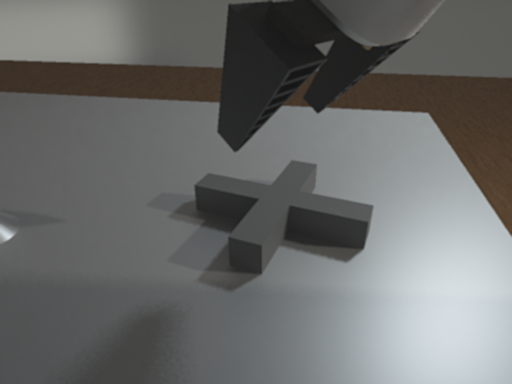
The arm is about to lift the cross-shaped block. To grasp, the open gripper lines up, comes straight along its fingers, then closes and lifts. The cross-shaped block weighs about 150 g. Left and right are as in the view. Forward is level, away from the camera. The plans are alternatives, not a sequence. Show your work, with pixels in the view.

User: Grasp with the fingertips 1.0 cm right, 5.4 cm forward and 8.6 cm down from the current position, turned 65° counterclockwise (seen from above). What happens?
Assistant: Open fingertips: [260, 179] and [308, 223]
Their height above the table: 2.2 cm
Way in: clear.
The fingers overlap it by 1.0 cm from their tips.
They meet a corner or a slope.
That's too steep for friction to hold.
Answer: It slips out of the fingers as they lift.

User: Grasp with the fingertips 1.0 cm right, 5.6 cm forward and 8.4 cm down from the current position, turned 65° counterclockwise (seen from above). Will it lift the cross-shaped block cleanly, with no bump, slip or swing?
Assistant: Open fingertips: [260, 176] and [308, 219]
Their height above the table: 2.4 cm
Way in: clear.
The fingers overlap it by 0.7 cm from their tips.
They meet a corner or a slope.
That's too steep for friction to hold.
Answer: No

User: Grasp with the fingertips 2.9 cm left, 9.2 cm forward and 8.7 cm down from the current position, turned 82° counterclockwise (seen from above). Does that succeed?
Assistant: Open fingertips: [210, 166] and [267, 195]
Their height above the table: 2.1 cm
Way in: a finger hits the cross-shaped block at [279, 187].
Answer: No.
